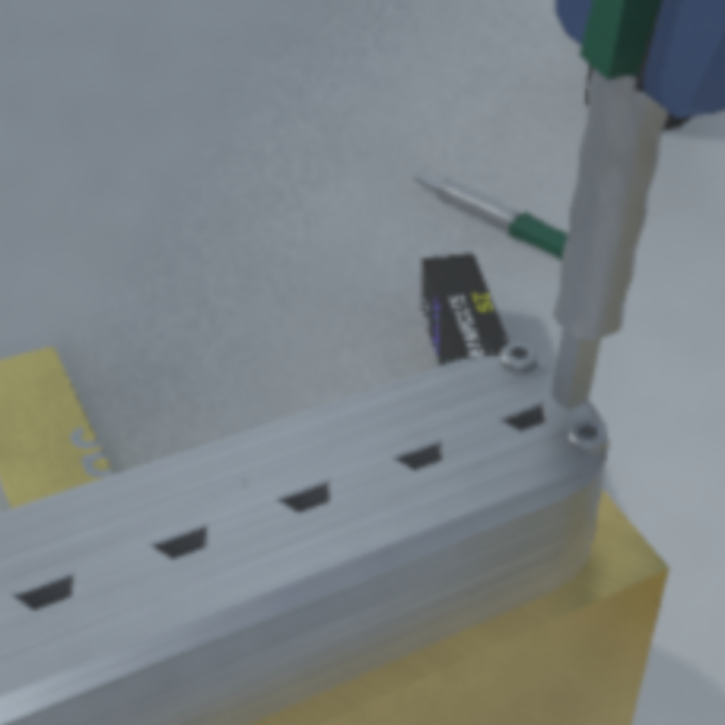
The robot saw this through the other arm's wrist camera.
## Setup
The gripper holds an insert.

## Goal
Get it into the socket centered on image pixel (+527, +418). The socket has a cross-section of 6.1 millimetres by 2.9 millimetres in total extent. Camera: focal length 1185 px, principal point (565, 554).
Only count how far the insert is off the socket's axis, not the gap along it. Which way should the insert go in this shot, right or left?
It should go left.
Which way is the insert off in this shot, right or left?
It's off to the right.
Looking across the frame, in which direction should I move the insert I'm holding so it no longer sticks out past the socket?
To the left.
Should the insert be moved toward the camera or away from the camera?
toward the camera
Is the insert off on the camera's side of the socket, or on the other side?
the other side
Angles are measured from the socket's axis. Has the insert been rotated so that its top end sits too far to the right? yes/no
yes
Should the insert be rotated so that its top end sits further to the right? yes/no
no
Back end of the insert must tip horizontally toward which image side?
Left
